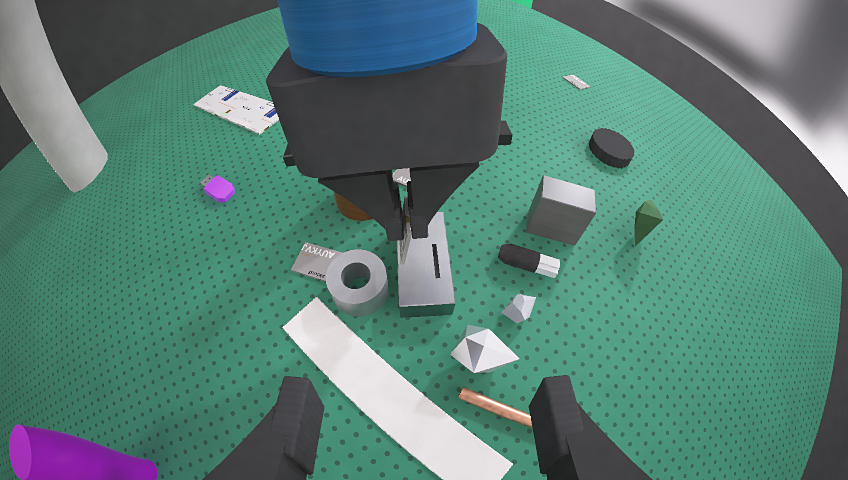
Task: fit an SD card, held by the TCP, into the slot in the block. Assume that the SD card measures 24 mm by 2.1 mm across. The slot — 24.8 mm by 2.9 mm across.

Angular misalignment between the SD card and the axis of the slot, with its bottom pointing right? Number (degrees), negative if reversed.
-7
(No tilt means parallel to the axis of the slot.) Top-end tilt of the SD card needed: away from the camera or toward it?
The top end needs tilting 5° away from the camera.
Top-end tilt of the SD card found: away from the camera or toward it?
The top end is tilted 5° toward the camera.
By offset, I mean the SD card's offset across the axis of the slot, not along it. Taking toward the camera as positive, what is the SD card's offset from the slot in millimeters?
2.0 mm
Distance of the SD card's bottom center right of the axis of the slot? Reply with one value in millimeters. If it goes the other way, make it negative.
-20.9
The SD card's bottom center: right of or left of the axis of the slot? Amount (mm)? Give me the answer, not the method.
Left, 20.9 mm
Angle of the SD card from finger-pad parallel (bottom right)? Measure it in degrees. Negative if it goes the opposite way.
-11
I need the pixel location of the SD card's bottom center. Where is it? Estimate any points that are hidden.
(401, 245)
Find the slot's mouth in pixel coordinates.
(436, 260)
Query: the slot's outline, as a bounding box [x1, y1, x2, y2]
[431, 243, 440, 278]
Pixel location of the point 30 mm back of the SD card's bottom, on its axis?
(407, 217)
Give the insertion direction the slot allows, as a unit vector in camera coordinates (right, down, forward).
[-0.03, 0.56, 0.83]
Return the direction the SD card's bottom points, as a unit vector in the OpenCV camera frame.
[-0.15, 0.48, 0.86]
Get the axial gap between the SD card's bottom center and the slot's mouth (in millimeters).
19.0 mm
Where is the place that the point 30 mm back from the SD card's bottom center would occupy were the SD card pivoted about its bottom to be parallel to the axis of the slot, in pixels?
(400, 212)
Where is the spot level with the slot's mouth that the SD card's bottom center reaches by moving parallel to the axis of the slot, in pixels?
(402, 262)
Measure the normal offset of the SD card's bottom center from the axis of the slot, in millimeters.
21.0 mm
